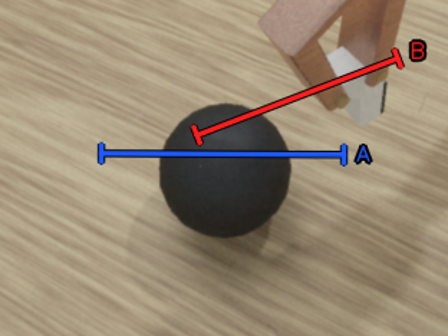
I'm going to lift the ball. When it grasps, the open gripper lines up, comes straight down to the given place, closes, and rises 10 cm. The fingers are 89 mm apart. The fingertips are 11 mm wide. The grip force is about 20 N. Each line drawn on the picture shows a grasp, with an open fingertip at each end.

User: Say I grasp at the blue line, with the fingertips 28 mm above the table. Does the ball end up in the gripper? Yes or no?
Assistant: Yes
